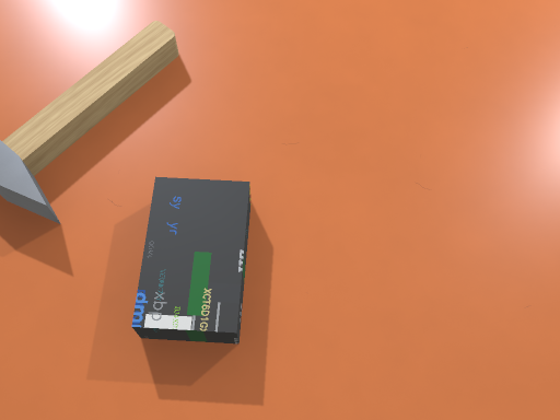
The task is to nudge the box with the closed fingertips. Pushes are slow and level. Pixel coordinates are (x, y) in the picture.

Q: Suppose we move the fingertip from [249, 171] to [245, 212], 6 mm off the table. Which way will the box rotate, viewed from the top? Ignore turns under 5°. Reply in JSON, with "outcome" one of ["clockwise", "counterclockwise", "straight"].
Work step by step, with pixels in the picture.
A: In the picture, it goes mostly down.
The center of mass is at [196, 258]. Projected to the push's height, it's at [197, 262].
The push's line passes right of the center of mass.
Pushing down, right of the center of mass, turns it clockwise.
Answer: {"outcome": "clockwise"}
